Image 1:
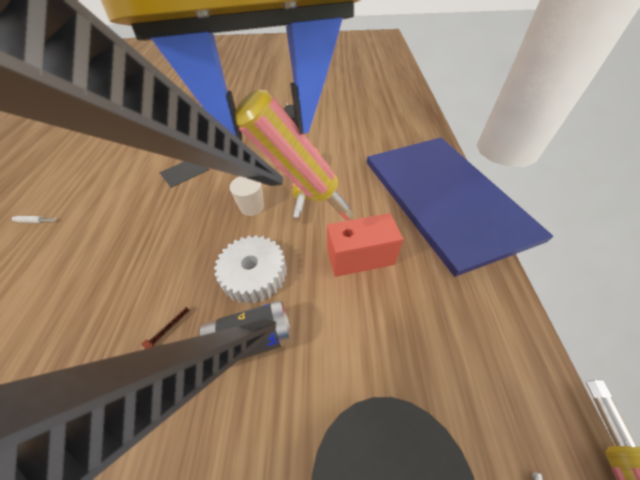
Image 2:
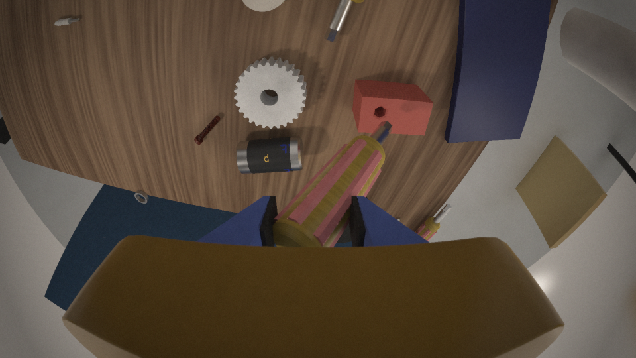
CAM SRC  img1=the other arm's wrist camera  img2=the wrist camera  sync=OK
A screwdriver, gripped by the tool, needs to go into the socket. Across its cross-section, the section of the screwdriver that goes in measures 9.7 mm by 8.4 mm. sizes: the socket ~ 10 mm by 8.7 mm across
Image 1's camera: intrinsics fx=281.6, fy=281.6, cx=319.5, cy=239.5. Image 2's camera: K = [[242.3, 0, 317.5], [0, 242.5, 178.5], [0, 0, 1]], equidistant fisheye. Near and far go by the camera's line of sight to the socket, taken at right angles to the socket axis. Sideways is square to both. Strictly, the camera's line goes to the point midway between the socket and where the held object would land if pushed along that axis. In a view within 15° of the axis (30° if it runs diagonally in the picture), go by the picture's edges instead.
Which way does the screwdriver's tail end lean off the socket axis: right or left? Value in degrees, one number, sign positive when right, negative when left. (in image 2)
-25.7
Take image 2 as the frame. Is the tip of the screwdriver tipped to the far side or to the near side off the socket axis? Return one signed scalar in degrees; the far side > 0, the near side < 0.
18.1
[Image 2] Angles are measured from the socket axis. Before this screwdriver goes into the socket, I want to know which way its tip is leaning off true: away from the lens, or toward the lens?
Away from the lens
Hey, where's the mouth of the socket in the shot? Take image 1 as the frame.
(348, 232)
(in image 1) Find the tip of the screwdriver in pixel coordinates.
(349, 215)
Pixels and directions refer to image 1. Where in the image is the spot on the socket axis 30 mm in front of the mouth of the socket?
(349, 207)
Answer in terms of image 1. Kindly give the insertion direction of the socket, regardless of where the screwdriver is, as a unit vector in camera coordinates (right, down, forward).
[0.03, 0.61, 0.79]
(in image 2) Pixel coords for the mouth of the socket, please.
(380, 112)
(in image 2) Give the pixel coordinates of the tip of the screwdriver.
(386, 126)
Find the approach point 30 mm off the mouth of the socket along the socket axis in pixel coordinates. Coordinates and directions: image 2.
(389, 133)
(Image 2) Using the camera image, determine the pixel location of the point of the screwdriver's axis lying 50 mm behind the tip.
(358, 163)
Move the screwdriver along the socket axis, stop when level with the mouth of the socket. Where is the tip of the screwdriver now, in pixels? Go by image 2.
(380, 112)
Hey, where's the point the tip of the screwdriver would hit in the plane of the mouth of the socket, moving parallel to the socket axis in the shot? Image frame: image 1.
(347, 232)
